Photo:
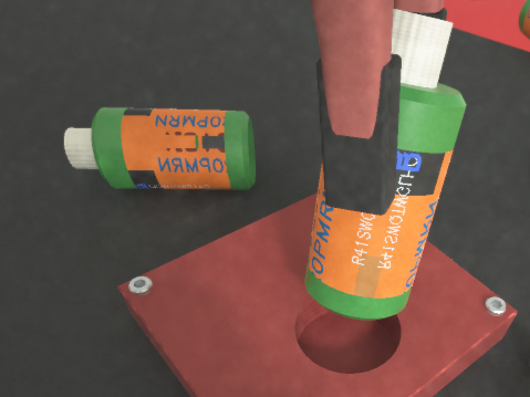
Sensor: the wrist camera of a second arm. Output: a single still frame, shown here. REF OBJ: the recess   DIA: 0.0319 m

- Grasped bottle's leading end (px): (355, 294)
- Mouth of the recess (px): (348, 327)
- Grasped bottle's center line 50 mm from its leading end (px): (396, 109)
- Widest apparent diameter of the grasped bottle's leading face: 89 px
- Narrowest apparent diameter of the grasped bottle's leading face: 45 px
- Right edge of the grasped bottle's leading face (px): (398, 302)
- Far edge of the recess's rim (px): (352, 287)
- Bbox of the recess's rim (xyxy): [294, 287, 400, 373]
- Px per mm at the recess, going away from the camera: 2.7
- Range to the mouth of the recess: 13.7 cm
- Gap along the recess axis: 9.9 mm
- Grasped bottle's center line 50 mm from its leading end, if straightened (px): (372, 134)
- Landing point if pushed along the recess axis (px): (353, 315)
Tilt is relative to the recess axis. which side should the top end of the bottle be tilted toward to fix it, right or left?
left
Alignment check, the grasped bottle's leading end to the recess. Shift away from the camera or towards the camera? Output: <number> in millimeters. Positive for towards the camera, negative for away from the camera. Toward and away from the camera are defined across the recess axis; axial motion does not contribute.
4.9
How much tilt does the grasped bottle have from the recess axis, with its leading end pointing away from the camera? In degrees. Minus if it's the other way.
-19
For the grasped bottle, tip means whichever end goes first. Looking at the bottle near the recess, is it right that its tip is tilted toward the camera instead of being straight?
Yes
